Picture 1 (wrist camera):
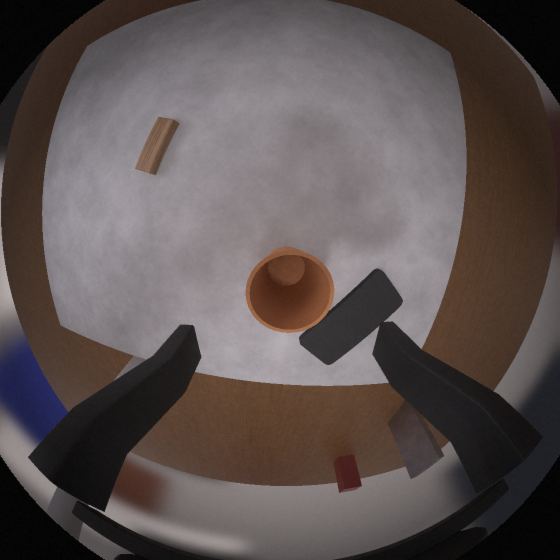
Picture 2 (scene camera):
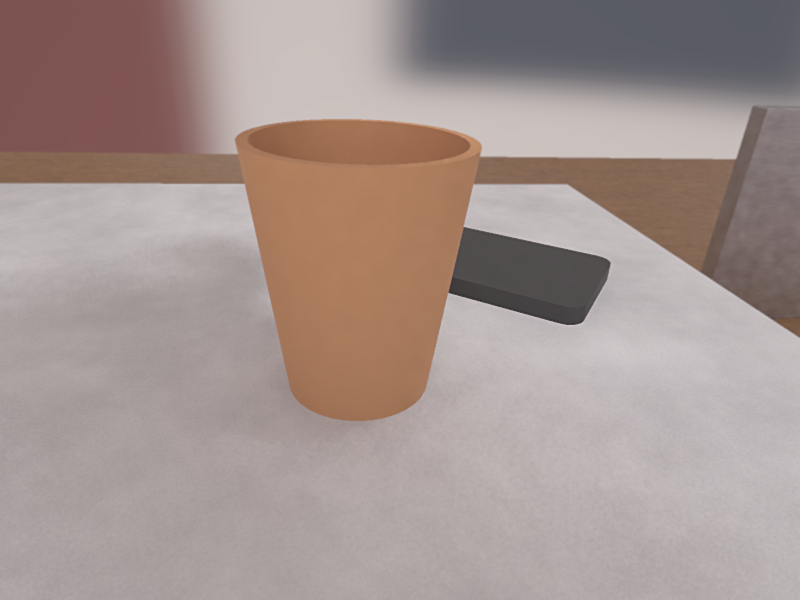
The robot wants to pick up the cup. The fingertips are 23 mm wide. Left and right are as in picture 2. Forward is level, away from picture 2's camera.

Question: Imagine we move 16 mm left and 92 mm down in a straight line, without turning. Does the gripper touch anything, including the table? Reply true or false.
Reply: false
